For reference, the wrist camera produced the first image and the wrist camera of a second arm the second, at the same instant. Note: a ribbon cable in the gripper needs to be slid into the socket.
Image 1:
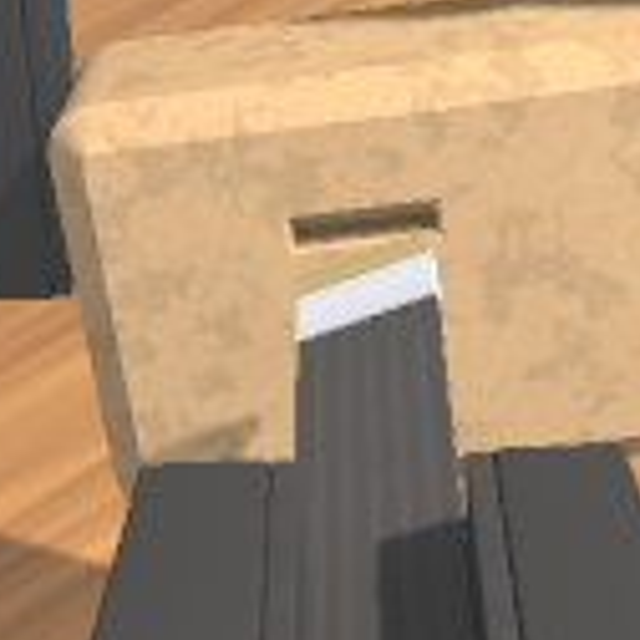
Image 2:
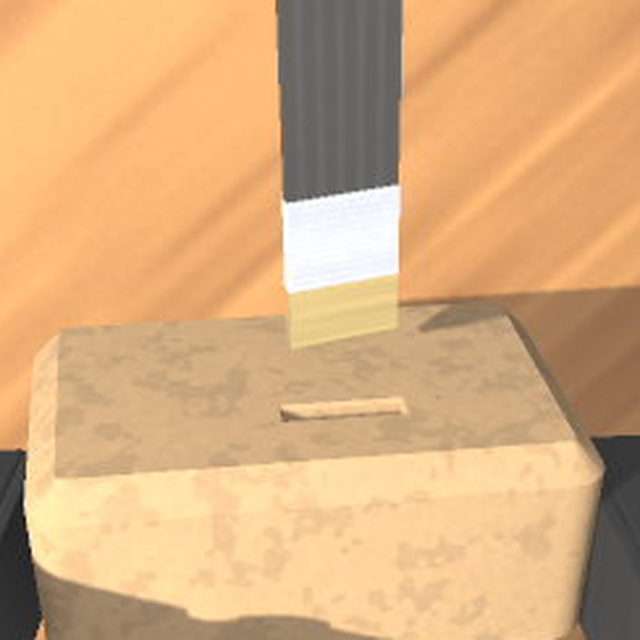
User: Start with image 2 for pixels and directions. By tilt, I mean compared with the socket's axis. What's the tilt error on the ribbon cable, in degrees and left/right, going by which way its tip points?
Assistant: 2° right
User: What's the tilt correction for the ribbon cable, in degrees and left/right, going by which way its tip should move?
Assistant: 2° left
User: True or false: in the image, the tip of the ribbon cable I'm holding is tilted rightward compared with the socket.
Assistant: True
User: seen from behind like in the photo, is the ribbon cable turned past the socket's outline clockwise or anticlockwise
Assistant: anticlockwise
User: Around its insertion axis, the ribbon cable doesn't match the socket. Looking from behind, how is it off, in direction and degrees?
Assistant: Counter-clockwise by 12°
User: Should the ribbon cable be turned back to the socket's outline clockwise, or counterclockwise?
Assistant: clockwise
